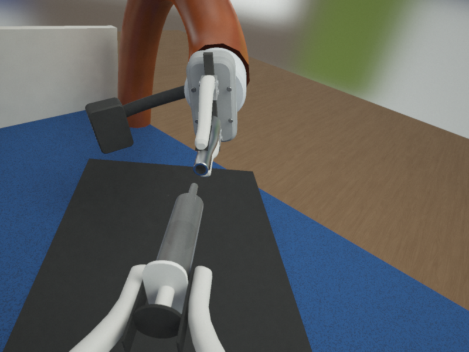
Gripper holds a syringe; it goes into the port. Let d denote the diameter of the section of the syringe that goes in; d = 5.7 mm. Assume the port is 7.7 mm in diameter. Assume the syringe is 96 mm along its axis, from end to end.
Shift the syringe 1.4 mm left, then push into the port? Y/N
No. That move goes the wrong way. Shift the syringe 1.4 mm right. Then push it straight in.
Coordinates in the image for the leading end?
(194, 186)
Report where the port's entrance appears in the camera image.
(200, 169)
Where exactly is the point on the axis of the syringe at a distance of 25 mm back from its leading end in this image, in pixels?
(188, 210)
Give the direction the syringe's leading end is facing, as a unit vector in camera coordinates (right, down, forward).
[0.04, -0.53, 0.85]
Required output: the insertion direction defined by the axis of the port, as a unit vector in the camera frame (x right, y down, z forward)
[0.03, -0.53, 0.85]
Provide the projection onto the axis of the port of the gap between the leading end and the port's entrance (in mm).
21.0
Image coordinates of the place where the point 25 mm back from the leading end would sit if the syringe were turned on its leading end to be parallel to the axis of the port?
(188, 210)
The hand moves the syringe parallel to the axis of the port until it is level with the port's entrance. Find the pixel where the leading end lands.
(198, 169)
